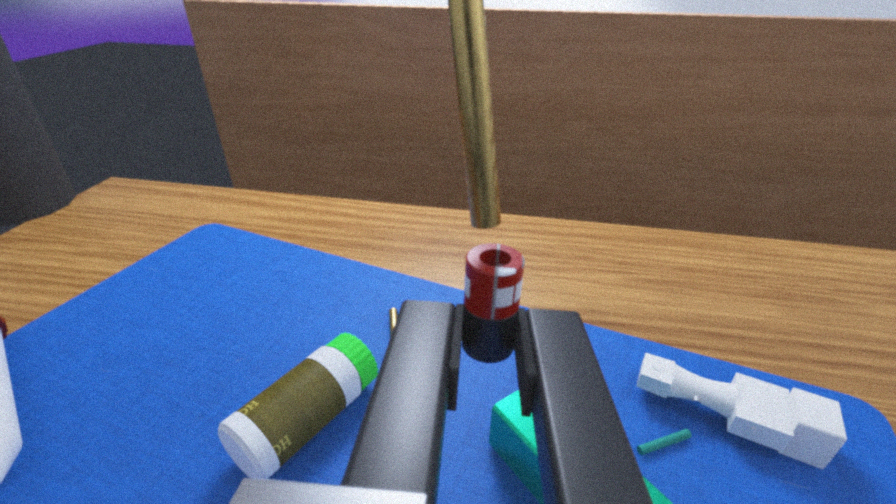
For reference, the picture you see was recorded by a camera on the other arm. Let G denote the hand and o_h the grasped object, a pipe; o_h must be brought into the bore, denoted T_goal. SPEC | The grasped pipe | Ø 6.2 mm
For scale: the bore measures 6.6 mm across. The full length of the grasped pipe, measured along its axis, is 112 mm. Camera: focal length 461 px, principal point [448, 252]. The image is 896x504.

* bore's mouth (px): [495, 257]
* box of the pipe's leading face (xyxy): [471, 218, 501, 228]
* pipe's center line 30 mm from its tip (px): [471, 66]
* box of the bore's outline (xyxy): [479, 249, 511, 266]
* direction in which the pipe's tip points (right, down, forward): [0.12, 0.91, 0.40]
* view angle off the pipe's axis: 69.6°
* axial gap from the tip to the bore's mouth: 5.4 mm
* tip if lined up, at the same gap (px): [497, 234]
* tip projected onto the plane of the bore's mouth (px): [484, 245]

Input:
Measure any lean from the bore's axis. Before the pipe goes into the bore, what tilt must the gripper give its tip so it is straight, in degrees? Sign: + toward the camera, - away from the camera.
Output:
-7.4°

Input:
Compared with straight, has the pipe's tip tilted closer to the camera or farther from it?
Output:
Closer to the camera.

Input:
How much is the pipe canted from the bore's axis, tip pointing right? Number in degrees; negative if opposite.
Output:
8.7

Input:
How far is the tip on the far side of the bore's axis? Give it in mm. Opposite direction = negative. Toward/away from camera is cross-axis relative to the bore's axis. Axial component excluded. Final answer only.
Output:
4.2

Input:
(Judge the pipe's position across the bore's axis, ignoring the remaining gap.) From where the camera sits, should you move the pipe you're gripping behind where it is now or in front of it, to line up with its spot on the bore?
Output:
In front
